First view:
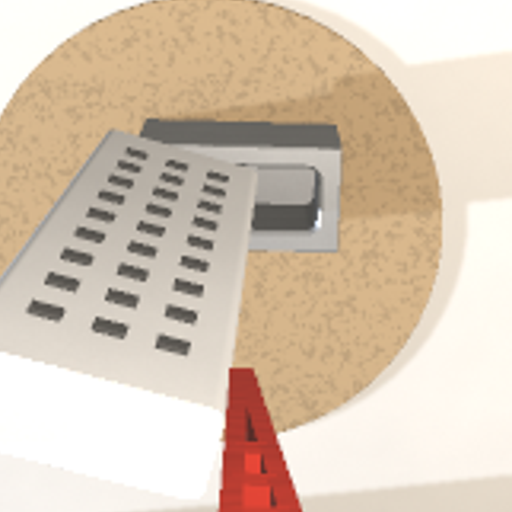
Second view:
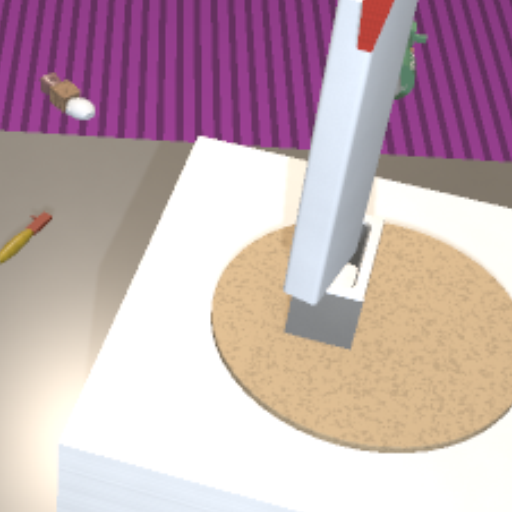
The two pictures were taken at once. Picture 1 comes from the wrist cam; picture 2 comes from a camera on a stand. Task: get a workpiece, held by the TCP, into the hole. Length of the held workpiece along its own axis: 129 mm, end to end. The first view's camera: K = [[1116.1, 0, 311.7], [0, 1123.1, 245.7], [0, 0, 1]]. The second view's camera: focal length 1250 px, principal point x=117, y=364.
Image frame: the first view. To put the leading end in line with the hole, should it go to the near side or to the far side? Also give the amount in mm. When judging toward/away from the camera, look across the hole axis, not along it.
3 mm to the far side
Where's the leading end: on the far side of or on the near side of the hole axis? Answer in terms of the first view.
Near side
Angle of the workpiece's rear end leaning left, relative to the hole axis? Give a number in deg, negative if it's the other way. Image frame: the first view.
1.7
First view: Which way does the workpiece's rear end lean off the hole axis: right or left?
Left
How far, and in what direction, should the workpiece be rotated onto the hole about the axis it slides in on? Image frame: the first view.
14.6 degrees counterclockwise
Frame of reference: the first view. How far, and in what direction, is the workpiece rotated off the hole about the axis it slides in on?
14.6 degrees clockwise
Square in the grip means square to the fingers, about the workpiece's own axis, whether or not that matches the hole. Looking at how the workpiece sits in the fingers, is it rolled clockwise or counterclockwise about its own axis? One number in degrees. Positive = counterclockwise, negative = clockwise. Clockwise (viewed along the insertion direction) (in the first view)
-14.6
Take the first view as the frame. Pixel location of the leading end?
x=176, y=177
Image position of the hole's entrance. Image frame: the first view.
x=238, y=199
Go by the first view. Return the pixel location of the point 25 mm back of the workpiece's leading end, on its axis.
x=165, y=206
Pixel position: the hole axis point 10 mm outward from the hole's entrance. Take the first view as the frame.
x=237, y=211
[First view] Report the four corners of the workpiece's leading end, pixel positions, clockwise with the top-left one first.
x=107, y=127, x=259, y=171, x=243, y=225, x=94, y=183
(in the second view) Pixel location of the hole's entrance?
x=341, y=250
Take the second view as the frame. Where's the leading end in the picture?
x=320, y=269
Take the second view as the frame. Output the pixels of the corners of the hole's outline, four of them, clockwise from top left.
x=331, y=214, x=370, y=223, x=352, y=288, x=311, y=277
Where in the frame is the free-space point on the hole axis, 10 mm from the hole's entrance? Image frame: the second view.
x=346, y=231
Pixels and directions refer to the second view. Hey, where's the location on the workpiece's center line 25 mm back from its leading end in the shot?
x=330, y=221
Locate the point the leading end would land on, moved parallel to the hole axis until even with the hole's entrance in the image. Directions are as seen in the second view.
x=319, y=271
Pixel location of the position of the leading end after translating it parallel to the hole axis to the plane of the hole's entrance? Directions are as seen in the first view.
x=177, y=175
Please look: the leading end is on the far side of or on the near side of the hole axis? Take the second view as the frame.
Near side
